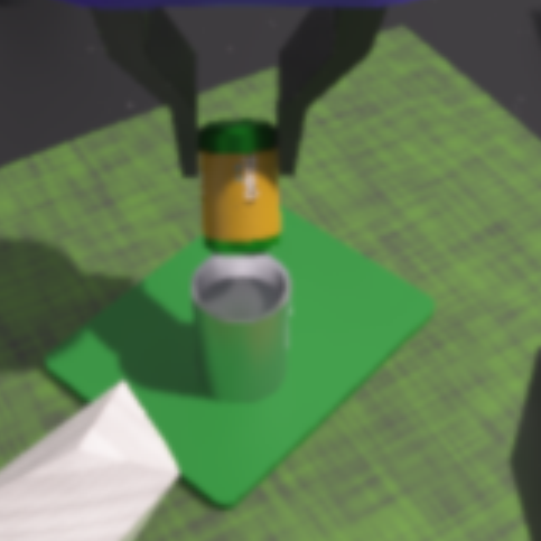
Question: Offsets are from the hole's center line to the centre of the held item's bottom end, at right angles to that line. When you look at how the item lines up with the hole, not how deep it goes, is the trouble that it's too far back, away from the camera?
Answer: Yes
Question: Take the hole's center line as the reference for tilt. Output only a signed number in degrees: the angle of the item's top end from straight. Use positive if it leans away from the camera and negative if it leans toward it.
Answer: 31
